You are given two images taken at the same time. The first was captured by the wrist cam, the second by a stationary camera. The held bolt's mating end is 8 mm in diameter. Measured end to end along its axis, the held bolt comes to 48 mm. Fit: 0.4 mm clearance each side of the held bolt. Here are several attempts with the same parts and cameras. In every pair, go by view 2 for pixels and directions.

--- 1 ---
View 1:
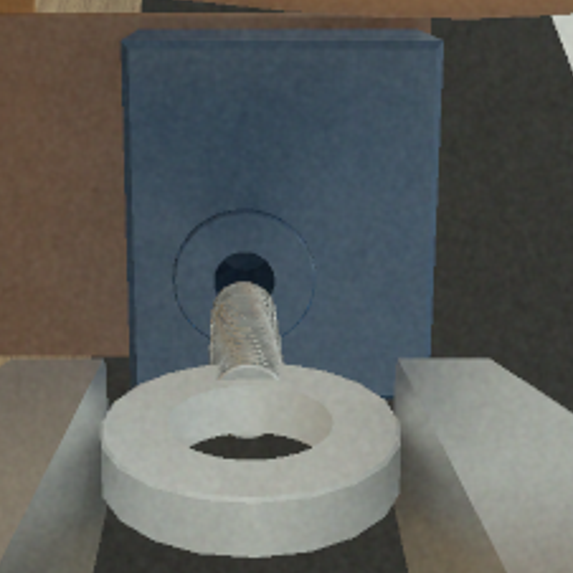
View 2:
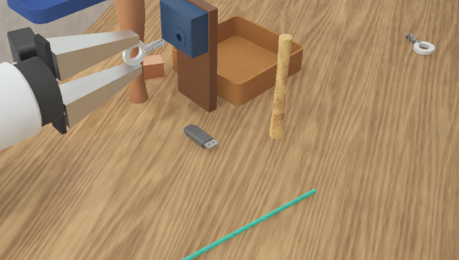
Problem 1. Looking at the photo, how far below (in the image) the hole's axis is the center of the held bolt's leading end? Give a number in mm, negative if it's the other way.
-1.5

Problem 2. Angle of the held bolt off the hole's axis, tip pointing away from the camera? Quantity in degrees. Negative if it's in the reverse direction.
0

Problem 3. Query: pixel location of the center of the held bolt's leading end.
(162, 42)

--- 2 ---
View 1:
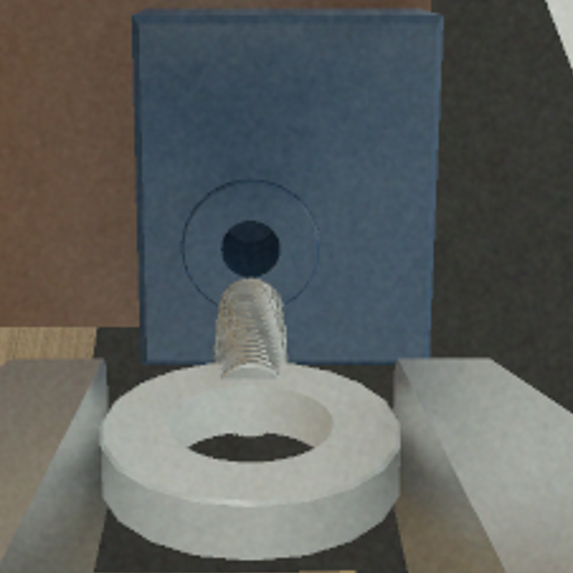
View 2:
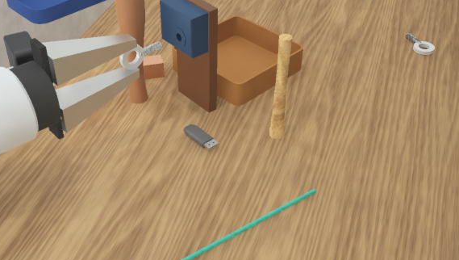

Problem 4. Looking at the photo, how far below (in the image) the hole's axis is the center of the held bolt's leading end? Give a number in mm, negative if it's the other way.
0.0

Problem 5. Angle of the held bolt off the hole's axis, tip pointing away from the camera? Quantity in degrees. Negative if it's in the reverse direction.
0

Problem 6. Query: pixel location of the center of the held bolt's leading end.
(160, 45)

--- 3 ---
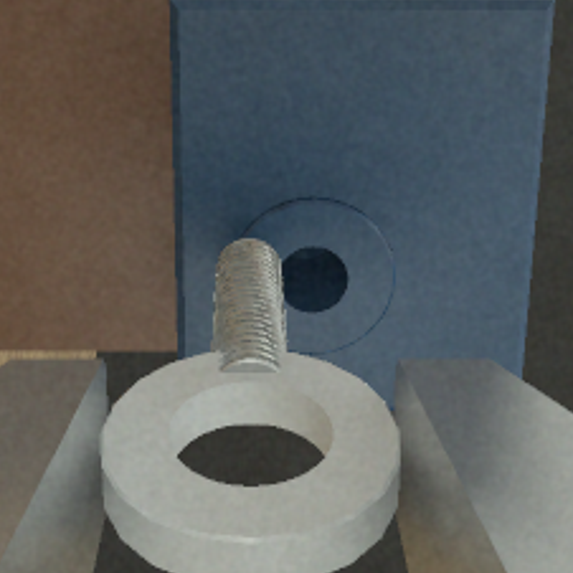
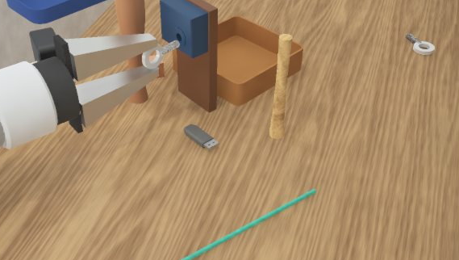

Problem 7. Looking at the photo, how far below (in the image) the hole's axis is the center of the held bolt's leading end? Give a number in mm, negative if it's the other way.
5.1

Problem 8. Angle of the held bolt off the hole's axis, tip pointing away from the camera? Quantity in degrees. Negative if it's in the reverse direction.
5

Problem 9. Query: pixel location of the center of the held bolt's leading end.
(177, 43)

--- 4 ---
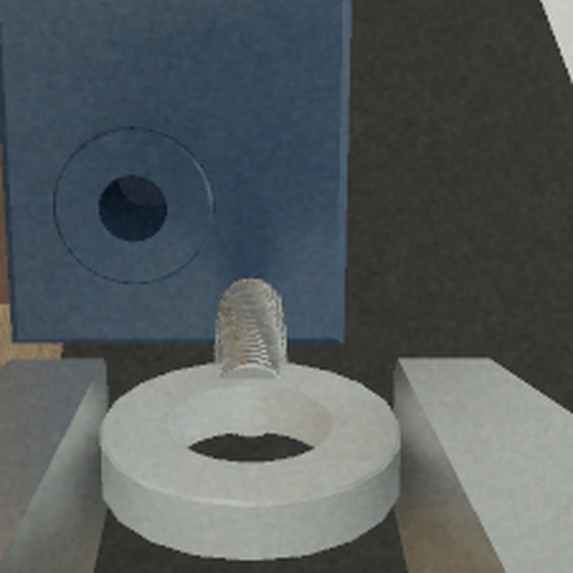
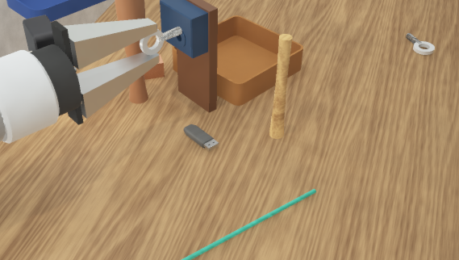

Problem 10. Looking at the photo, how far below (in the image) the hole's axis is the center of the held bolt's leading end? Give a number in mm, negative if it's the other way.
-6.2

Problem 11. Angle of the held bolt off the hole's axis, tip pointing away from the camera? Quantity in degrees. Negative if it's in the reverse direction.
0

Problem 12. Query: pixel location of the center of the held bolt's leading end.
(179, 30)

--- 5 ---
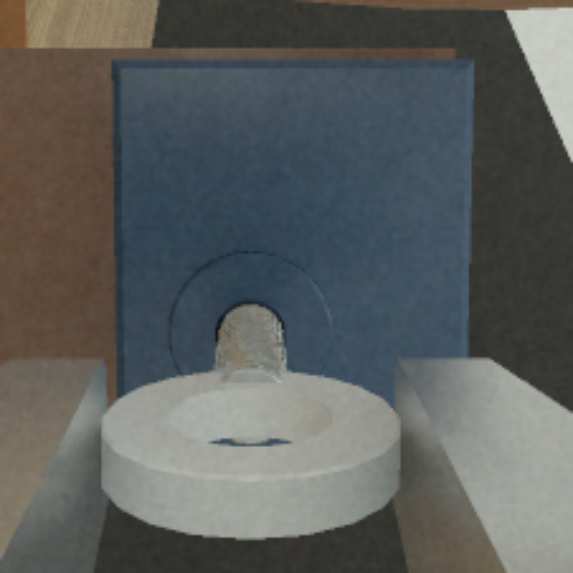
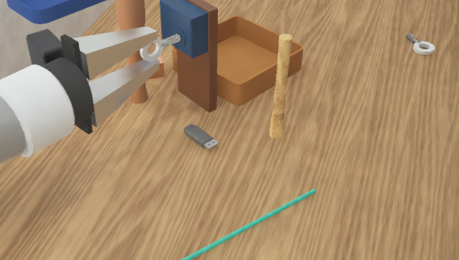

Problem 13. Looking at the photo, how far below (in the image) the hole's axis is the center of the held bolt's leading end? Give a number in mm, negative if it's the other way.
-0.1

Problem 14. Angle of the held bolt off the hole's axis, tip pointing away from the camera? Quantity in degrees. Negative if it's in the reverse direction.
0

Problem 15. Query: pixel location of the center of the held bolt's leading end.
(178, 37)
